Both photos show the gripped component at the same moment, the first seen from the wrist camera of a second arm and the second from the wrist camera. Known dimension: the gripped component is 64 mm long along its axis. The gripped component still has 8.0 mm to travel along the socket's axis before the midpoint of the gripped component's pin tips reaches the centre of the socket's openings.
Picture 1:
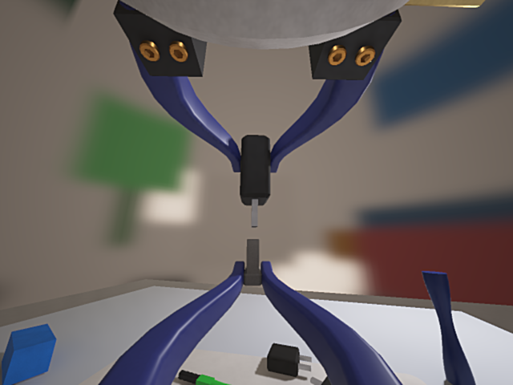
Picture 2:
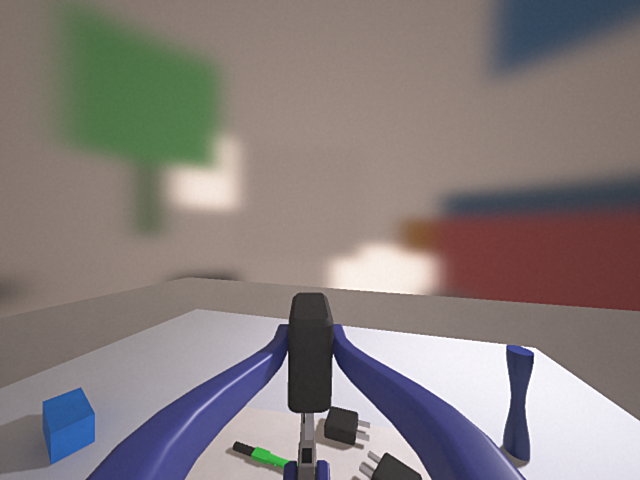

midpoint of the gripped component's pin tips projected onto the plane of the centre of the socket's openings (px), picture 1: (253, 238)
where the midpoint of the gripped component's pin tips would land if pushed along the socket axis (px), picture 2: (308, 429)
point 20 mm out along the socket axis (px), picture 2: (307, 399)
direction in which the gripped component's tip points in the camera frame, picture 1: [-0.01, 0.98, -0.22]
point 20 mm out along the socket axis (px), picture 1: (253, 210)

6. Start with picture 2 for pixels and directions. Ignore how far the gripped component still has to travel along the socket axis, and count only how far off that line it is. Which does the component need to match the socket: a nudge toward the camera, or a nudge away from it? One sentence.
It needs a nudge toward the camera.

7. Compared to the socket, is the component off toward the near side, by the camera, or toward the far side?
Toward the far side, 3.1 mm.
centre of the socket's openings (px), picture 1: (253, 238)
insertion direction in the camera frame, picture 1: [-0.01, 0.97, -0.25]
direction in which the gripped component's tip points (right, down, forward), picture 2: [-0.02, 1.00, 0.08]
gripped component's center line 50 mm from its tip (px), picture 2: (310, 329)
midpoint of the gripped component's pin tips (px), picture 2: (308, 416)

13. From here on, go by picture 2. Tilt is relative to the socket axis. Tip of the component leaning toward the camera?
No

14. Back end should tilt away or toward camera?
away
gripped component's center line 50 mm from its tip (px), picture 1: (254, 163)
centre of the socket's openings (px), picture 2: (307, 435)
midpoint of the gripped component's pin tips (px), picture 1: (254, 227)
